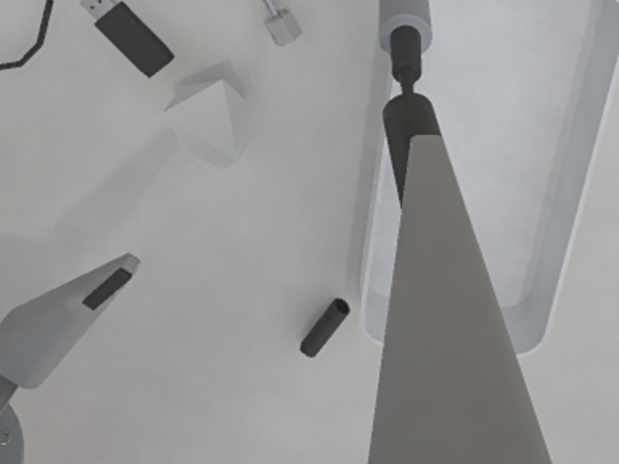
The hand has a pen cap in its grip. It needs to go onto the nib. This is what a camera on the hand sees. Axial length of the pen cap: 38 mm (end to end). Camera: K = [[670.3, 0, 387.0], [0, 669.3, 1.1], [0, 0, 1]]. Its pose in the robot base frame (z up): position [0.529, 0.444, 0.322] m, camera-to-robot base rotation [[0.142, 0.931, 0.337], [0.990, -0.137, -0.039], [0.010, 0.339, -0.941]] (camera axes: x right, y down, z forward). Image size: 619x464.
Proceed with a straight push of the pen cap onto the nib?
No. Swing the pen cap's back end 8° left, pivoting on its leading end. Then guide it straight on.
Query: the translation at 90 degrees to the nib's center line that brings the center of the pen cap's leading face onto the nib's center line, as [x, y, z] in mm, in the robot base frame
[-0.1, 0.2, 0.0]
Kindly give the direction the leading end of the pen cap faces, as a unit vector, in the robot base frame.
[-0.19, -0.10, -0.98]
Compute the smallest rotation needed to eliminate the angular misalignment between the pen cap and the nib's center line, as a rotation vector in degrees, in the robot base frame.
[8, -1, -1]
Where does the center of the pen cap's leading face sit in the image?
(407, 112)
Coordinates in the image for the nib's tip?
(408, 97)
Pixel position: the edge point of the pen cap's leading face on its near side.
(406, 91)
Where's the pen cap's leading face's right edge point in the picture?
(433, 109)
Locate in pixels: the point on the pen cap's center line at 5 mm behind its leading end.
(411, 126)
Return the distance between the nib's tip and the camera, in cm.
15.8 cm
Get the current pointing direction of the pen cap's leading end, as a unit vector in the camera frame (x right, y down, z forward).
[-0.14, -0.49, 0.86]
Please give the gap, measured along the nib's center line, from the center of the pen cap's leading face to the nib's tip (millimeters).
5.2 mm
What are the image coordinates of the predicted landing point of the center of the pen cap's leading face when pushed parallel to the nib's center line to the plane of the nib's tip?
(407, 98)
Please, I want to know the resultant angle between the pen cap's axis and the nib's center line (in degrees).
8°
